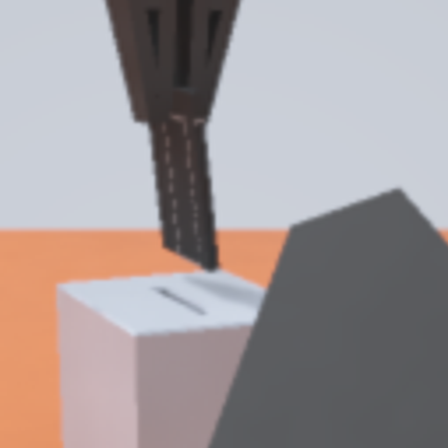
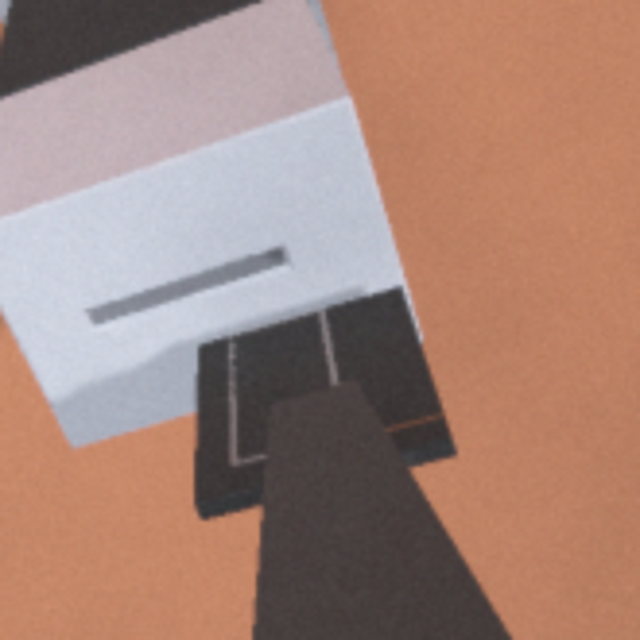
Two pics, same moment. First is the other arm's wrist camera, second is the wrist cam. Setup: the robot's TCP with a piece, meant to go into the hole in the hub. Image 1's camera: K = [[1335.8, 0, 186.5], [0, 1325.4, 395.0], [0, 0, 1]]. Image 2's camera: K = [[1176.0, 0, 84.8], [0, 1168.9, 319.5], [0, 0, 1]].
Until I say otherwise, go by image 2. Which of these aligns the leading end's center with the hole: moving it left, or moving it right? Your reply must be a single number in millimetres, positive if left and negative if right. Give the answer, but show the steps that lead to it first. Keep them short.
Leading end at [300, 322], hole at [185, 290]
Gap along the axis ≈ 5.0 mm
Pushed straight in, it lands at [294, 300]
Its miss has a component of 105.7 px right
Scale that way ≈ 8.55 px/mm
Offset = 105.7 / 8.55 = 12.4 mm
So: 12.4
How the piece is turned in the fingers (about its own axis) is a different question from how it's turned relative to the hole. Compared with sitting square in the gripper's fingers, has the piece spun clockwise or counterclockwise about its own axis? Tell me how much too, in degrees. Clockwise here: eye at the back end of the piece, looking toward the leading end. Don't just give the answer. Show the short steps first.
Across its leading end, its midline runs from [200, 351] to [403, 292]
Square in the fingers, that would run from [200, 351] to [404, 292]
So it's rolled about 0°
So: 0°
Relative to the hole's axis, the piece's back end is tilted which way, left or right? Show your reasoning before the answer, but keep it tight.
Leading end at [300, 322]
10 mm back along its center line: [306, 364]
If it were straight, that would be at [312, 372]
The difference has a component of 5.2 px left
At about 9.46 px/mm, that's 5.2 / 9.46 = 0.5 mm
Its back end leans asin(0.5 / 10) = 3° that way, so its leading end points right
So: Left
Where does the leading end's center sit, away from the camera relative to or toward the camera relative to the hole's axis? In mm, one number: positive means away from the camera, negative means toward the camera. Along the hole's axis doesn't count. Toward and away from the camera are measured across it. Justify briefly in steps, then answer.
Image 2: leading end at [300, 322], hole at [185, 290]
Image 1: leading end at [190, 259], hole at [183, 299]
Let g be the gap along the axis, d the offset away from image 2's camera, and s the offset to the right in image 2
s ≈ 12.4 mm
In image 2 it looks 5.0 mm out along the axis: 0.52 g + 0.85 d - 0.07 s = 5.0
In image 1 it looks 7.5 mm out along the axis: 0.98 g + 0.04 d + 0.2 s = 7.5
Solving: g = 5.0 mm, d = 3.9 mm
So: 3.9
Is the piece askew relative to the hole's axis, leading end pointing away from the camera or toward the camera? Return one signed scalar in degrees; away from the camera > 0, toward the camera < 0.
6
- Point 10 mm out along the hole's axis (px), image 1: [182, 244]
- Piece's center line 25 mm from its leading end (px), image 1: [175, 125]
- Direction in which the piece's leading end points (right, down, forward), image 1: [0.11, 0.93, 0.34]
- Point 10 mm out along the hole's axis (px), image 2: [189, 336]
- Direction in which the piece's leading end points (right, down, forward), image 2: [0.10, -0.45, 0.89]
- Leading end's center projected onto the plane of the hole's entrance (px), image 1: [190, 285]
